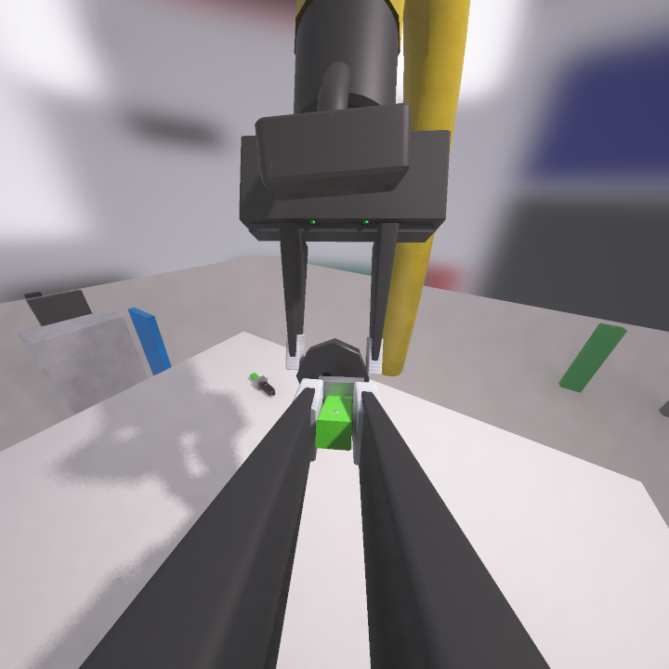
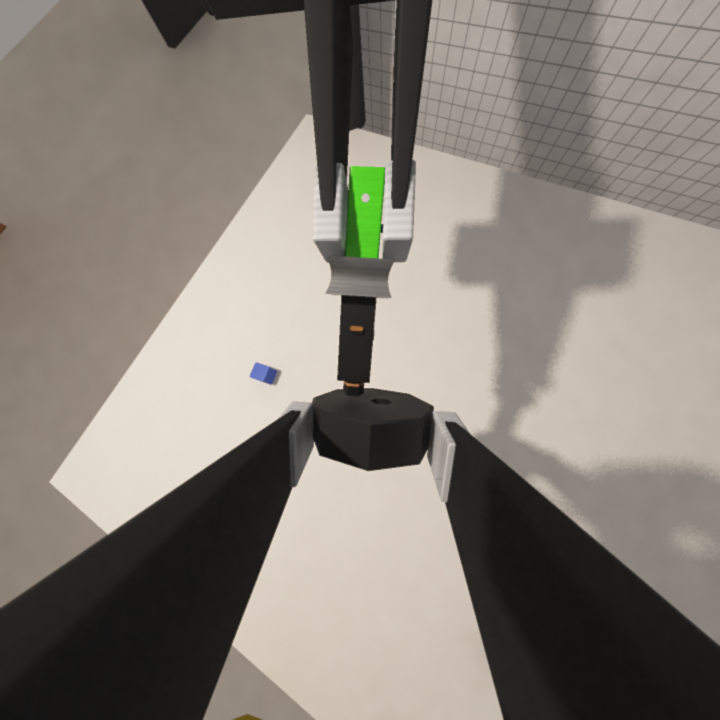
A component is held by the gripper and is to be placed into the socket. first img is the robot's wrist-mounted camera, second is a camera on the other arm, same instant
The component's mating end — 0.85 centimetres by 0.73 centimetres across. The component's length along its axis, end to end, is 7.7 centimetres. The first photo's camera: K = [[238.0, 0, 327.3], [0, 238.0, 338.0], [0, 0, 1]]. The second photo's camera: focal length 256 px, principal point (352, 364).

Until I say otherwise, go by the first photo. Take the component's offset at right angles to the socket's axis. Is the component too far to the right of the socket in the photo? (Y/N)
Y
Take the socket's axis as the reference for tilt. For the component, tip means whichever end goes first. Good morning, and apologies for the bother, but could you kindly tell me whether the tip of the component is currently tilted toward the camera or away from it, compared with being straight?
Away
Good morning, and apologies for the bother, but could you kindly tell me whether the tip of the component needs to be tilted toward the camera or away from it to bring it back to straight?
Toward
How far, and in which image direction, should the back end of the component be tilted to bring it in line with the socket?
2° to the right
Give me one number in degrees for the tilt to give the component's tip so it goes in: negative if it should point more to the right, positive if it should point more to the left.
+2°
